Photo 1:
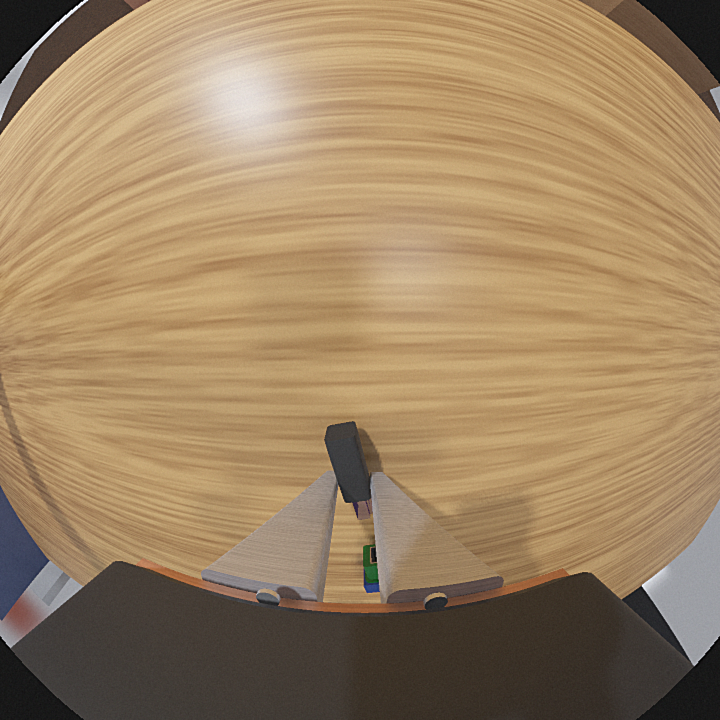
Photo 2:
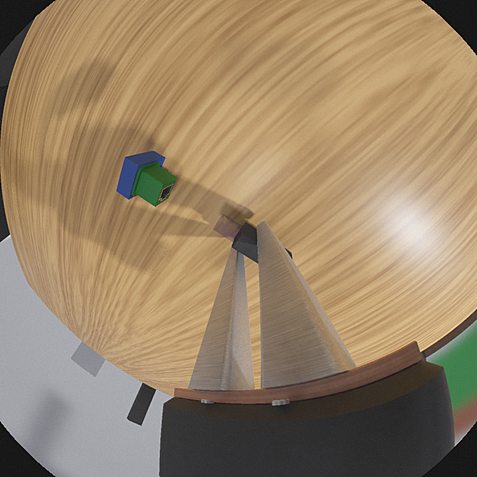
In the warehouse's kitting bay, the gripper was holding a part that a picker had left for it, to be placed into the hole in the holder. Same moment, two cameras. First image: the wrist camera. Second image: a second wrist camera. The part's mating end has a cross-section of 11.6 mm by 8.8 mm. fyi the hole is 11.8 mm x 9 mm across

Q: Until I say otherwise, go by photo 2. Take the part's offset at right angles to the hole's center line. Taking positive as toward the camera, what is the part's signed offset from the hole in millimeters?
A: -3 mm
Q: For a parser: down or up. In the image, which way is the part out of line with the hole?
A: up
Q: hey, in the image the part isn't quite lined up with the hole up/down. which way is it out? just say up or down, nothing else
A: up
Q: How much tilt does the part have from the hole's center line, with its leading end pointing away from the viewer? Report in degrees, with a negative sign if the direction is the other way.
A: 0
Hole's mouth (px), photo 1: [376, 554]
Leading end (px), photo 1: [364, 512]
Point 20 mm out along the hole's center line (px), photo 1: [370, 535]
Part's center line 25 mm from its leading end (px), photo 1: [353, 477]
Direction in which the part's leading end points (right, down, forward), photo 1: [0.21, 0.95, 0.25]
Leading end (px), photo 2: [218, 221]
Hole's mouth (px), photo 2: [166, 191]
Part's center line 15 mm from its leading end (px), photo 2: [238, 234]
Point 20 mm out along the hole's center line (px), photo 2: [192, 208]
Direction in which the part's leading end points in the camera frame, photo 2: [-0.84, -0.53, -0.14]
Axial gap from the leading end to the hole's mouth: 37 mm
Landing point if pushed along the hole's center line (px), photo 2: [168, 189]
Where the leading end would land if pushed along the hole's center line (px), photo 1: [376, 550]
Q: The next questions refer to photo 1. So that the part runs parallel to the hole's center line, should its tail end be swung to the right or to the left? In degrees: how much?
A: 0 degrees
